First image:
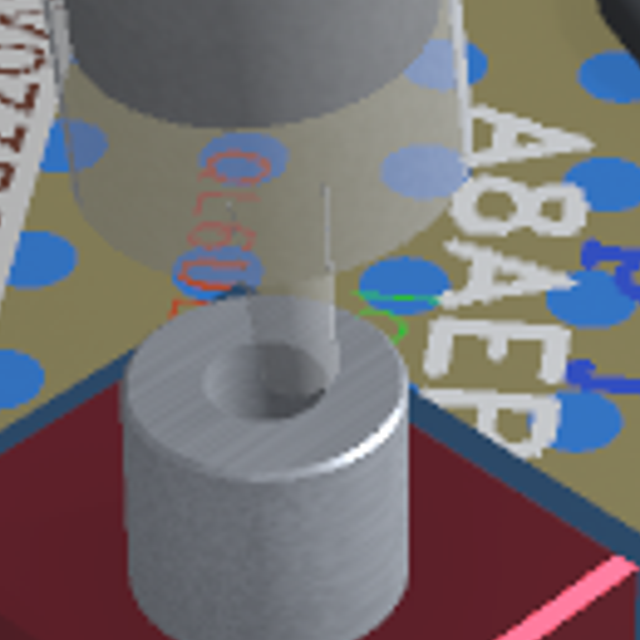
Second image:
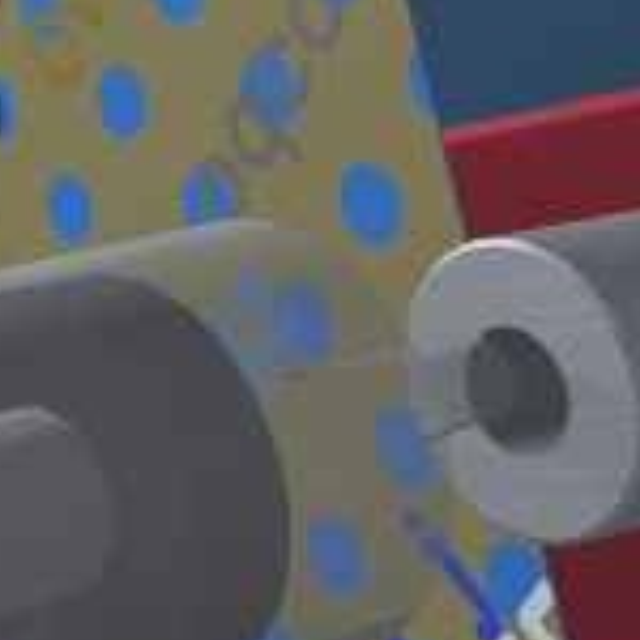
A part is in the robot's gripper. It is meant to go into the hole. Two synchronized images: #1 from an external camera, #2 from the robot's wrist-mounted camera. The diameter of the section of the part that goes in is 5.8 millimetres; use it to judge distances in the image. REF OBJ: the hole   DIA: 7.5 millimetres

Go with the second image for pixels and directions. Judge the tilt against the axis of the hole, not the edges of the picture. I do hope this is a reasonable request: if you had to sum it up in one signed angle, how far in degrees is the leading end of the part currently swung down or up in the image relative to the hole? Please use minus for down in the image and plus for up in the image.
+2°
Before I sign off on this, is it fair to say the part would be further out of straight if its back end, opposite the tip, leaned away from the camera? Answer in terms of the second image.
No
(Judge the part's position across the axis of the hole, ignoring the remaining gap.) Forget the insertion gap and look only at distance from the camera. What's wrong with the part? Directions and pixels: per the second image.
Too far from the camera.
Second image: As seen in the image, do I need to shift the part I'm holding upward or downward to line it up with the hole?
downward
